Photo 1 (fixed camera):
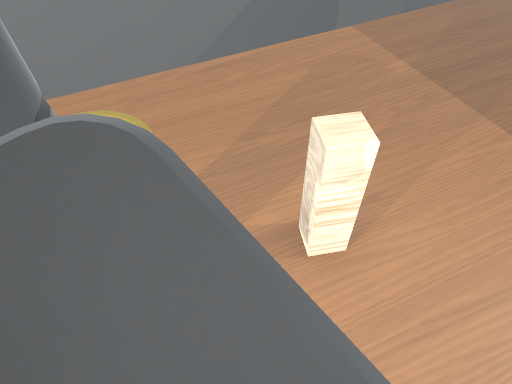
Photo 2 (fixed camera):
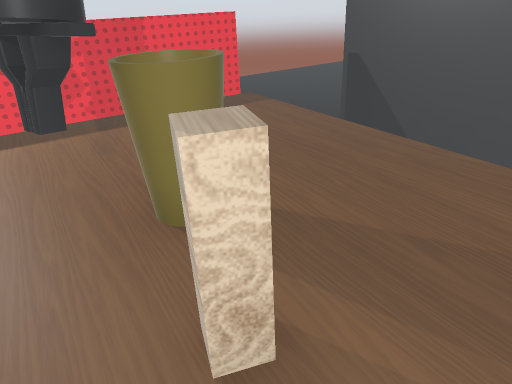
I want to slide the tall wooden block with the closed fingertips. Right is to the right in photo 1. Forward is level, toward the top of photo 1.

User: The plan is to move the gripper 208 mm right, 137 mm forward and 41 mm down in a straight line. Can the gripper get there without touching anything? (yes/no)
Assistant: no
